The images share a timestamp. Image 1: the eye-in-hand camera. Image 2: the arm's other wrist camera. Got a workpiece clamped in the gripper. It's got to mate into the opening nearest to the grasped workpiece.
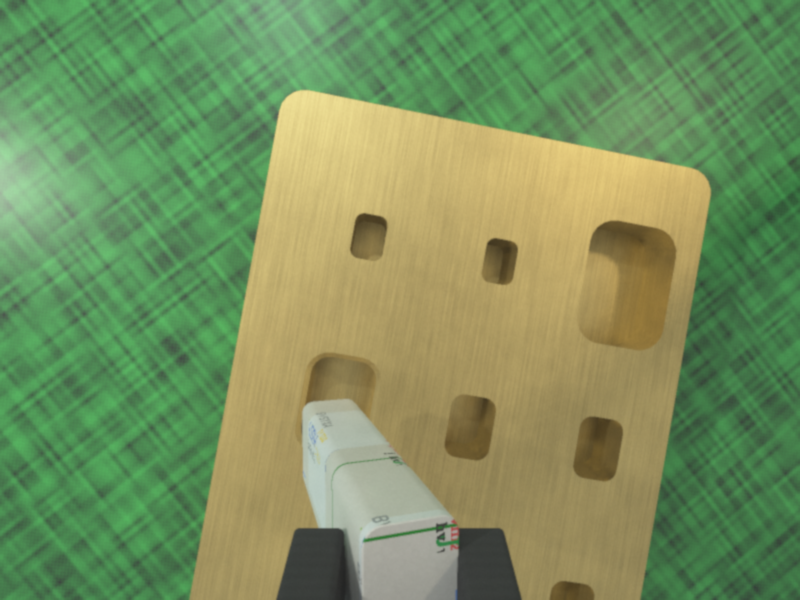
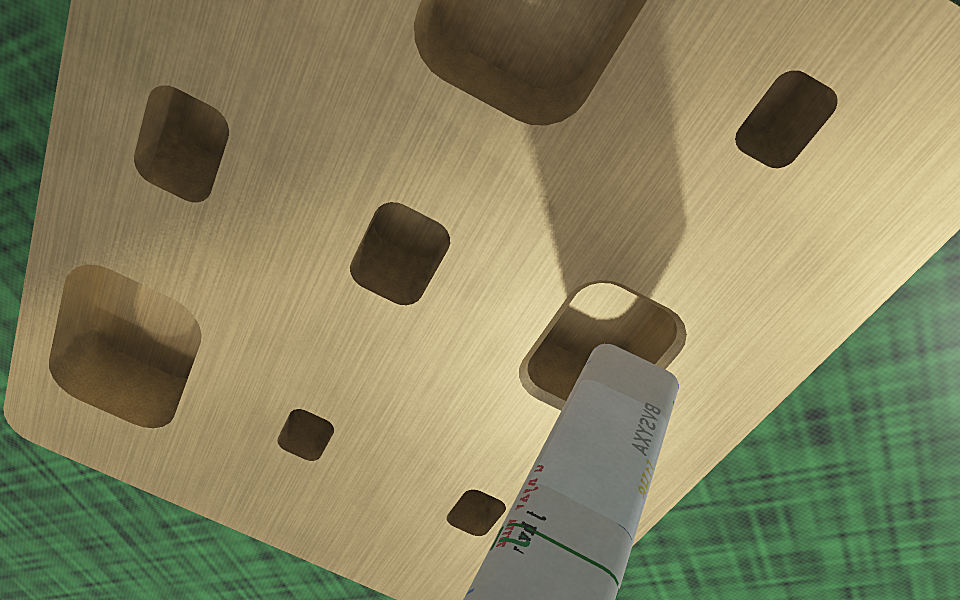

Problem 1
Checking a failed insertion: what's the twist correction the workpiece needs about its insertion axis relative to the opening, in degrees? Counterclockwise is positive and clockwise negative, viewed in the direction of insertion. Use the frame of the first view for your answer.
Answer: -11°
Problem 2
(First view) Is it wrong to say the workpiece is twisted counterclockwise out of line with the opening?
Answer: No
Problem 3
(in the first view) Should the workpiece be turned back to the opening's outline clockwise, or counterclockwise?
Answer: clockwise
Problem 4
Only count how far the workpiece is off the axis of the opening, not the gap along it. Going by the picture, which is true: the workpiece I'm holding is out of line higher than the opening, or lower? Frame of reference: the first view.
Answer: lower
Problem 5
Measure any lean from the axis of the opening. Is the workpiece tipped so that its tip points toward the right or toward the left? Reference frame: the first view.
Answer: Its tip points toward the left.
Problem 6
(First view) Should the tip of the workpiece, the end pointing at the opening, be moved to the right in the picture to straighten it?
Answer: Yes
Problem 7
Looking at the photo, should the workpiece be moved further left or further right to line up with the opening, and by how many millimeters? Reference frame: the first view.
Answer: Further right, 1.2 mm
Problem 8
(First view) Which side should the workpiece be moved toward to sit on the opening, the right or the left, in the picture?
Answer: right
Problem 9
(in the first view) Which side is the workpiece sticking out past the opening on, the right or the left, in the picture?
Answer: left
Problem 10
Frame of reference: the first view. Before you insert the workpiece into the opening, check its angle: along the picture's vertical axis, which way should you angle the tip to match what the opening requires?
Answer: Down
